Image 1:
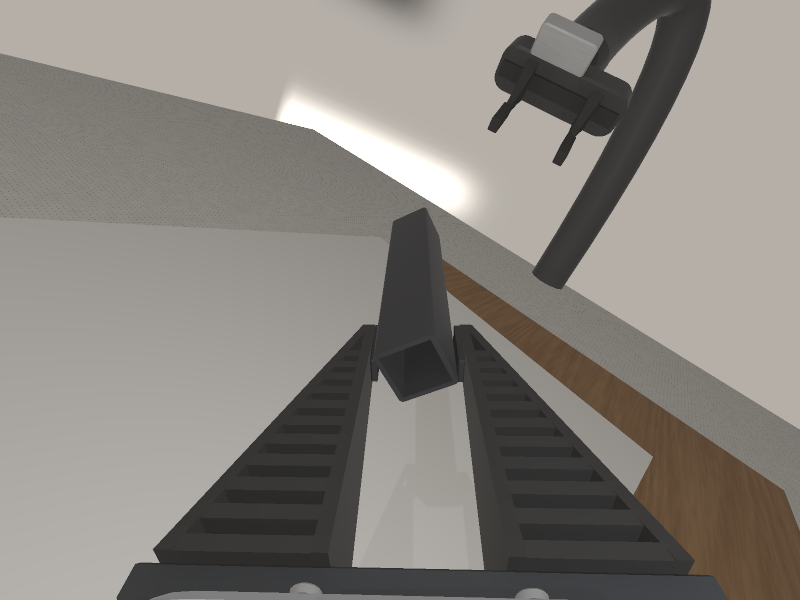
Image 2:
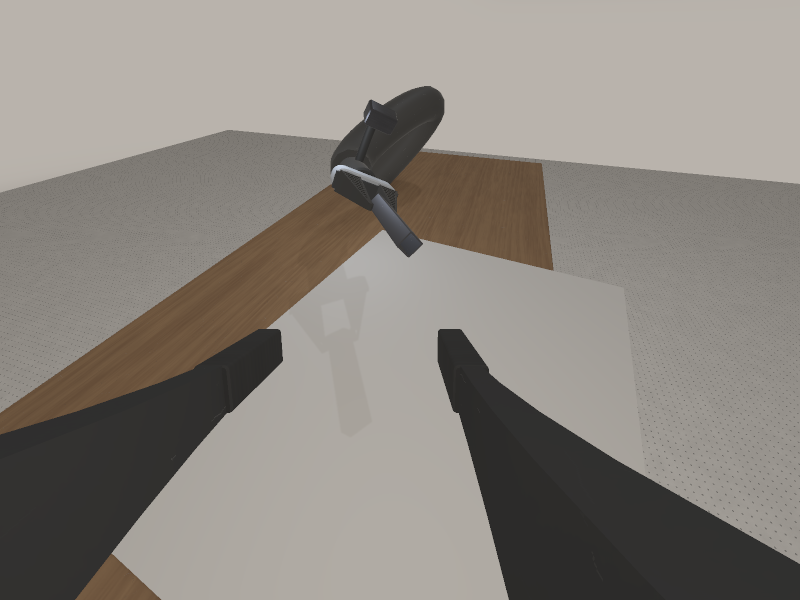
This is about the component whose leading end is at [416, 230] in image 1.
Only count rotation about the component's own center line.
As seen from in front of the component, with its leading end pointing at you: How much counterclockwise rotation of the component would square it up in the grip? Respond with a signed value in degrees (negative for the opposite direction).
24.7
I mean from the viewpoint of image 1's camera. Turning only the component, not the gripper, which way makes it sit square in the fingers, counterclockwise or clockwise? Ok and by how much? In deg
clockwise, 24.7°
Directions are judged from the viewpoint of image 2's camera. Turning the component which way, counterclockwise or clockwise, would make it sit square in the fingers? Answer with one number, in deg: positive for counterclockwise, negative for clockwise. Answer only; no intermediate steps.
24.7
